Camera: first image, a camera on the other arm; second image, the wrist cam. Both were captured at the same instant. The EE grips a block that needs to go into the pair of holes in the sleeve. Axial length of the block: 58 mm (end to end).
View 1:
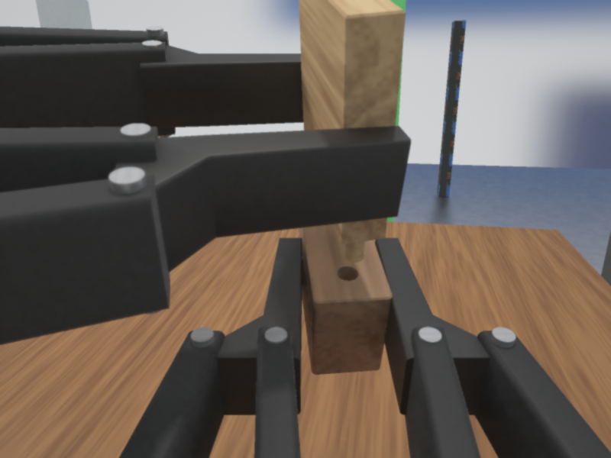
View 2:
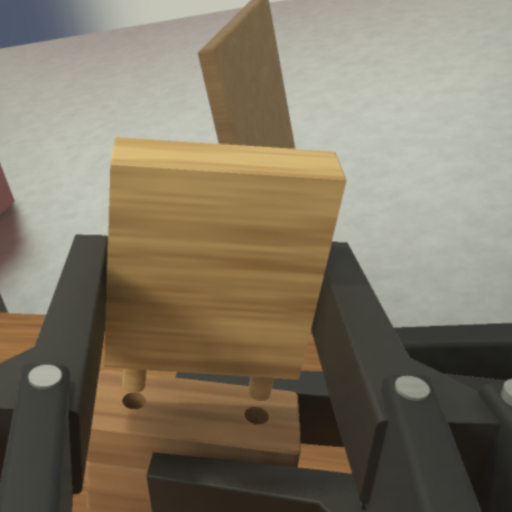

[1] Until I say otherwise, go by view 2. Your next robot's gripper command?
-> Tilt the block's tail end 3 degrees to the far side, pivoting on its tip. Roll it 6 degrees clockwise, as seen from its tail end. Then slide it straight in.
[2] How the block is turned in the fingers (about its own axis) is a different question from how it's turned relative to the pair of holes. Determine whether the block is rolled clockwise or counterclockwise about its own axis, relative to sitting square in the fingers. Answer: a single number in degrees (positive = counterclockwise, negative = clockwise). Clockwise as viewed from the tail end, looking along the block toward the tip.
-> 0
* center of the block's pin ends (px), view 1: (339, 223)
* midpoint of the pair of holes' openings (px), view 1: (339, 239)
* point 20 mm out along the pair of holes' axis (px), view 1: (343, 176)
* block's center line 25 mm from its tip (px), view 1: (341, 139)
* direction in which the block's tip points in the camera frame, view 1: [0.03, 0.78, 0.62]
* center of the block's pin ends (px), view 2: (196, 390)
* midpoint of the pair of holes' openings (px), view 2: (194, 408)
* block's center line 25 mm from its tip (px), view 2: (208, 302)
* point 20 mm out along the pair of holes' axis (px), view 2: (200, 338)
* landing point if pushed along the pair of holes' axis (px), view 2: (194, 408)
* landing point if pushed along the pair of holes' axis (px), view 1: (338, 239)
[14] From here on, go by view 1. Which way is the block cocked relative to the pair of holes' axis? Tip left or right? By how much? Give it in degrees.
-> right, 2 degrees
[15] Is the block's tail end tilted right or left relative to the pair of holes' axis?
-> left
